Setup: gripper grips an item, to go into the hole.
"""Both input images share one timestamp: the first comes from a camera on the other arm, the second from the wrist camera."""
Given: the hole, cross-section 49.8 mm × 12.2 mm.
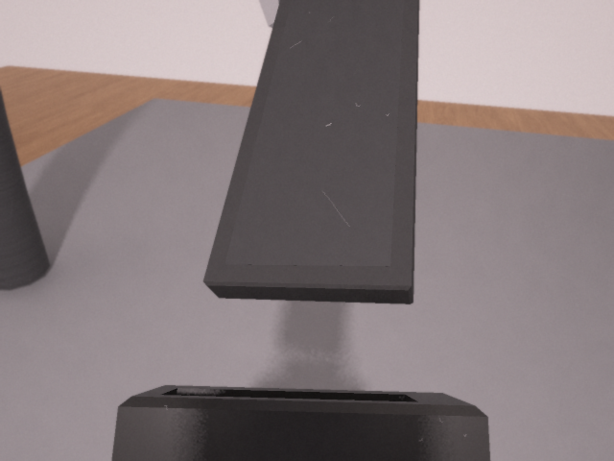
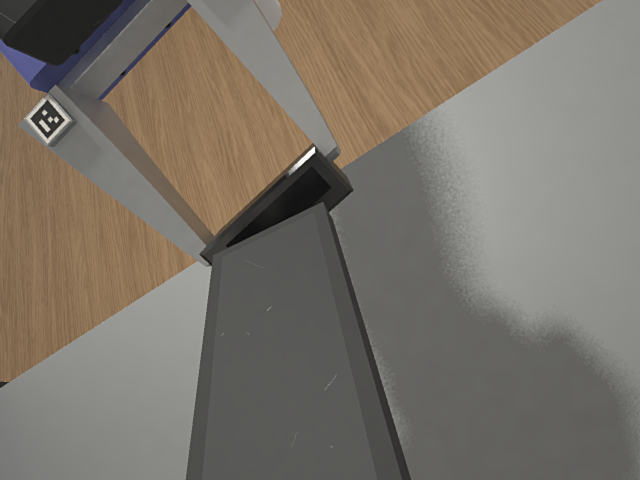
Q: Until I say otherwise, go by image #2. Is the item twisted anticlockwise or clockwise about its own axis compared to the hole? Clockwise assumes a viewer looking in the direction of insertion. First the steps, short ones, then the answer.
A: Across its tip, its midline runs from (221,261) to (326,210)
Matched to the hole, that would run from (231,272) to (317,198)
So it's rolled about 16° clockwise
Answer: clockwise
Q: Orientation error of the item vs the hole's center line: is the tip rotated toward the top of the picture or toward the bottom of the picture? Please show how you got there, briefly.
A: Tip at (272,236)
50 mm back along its center line: (279,325)
If it were straight, that would be at (256,281)
The difference has a component of 47.6 px toward the bottom of the picture
At about 3.31 px/mm, that's 47.6 / 3.31 = 14.4 mm
Its rear end leans asin(14.4 / 50) = 17° that way, so its tip points toward the top of the picture
Answer: up
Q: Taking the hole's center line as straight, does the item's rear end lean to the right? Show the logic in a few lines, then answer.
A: Tip at (272,236)
50 mm back along its center line: (279,325)
If it were straight, that would be at (256,281)
The difference has a component of 20.7 px to the right
At about 3.56 px/mm, that's 20.7 / 3.56 = 5.8 mm
Its rear end leans asin(5.8 / 50) = 7° that way, so its tip points to the left
Answer: yes
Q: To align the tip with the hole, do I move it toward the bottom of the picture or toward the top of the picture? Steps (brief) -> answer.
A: Tip at (272,236), hole at (277,217)
Gap along the axis ≈ 20.7 mm
Pushed straight in, it lands at (277,224)
Its miss has a component of 7.3 px toward the bottom of the picture
Scale that way ≈ 2.34 px/mm
Offset = 7.3 / 2.34 = 3.1 mm
Answer: up
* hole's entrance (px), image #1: (290,394)
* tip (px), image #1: (305,294)
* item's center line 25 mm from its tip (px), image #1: (319,201)
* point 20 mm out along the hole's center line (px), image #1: (294,296)
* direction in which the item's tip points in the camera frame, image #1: [-0.13, 0.86, -0.50]
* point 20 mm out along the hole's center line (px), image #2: (273,228)
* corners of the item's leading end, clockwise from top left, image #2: (215,254), (322,203), (330,218), (226,268)
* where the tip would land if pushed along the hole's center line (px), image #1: (302,393)
